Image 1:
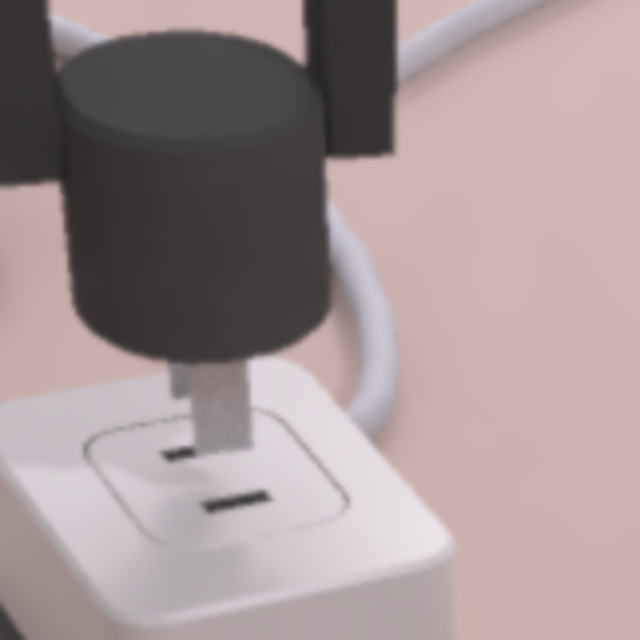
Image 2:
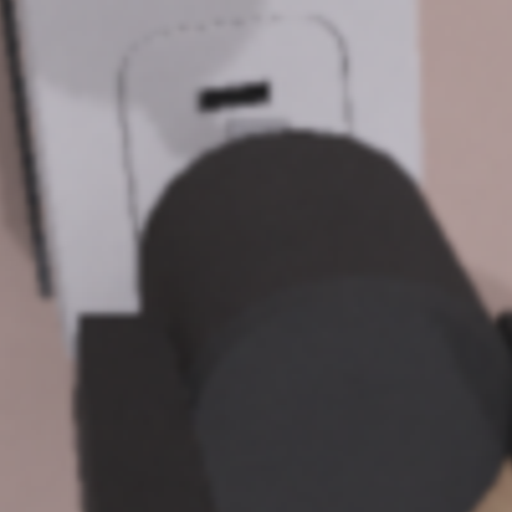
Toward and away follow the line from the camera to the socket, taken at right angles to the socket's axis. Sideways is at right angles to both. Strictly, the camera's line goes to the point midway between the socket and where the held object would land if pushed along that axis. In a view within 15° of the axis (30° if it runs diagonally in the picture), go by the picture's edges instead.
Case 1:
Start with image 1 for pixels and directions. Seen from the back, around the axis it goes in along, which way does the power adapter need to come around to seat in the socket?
Counterclockwise
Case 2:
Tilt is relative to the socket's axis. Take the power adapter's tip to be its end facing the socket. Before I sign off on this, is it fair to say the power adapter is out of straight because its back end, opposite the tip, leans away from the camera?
No
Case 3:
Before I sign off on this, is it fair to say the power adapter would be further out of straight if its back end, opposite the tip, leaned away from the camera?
No
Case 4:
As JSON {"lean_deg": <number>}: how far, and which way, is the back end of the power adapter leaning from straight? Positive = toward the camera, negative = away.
{"lean_deg": 2}
